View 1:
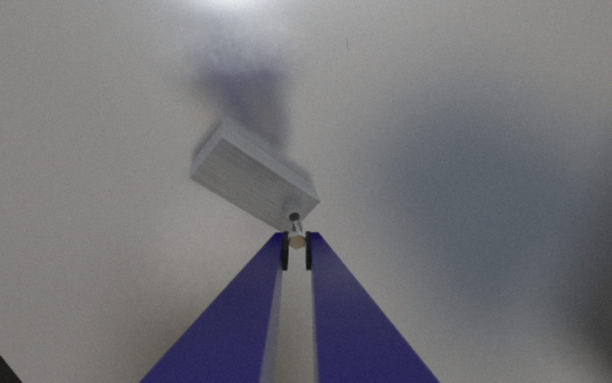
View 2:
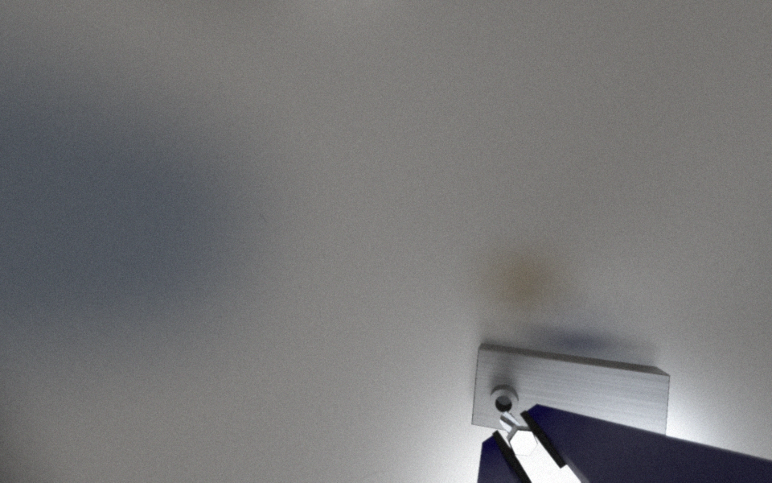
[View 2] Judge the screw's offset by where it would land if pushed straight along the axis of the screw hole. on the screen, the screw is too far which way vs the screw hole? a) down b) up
a

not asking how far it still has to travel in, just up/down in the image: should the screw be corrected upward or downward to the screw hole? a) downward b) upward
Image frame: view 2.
b

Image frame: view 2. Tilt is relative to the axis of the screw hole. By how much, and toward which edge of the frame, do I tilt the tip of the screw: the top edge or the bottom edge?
5° toward the bottom edge

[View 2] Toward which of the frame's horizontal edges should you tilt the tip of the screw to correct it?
Toward the bottom edge

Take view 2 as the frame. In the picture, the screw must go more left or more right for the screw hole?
More left

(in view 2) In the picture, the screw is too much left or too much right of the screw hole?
Too much right

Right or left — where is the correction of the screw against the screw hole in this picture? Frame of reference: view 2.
Left

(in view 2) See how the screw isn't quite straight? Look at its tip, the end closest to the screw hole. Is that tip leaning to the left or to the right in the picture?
Left
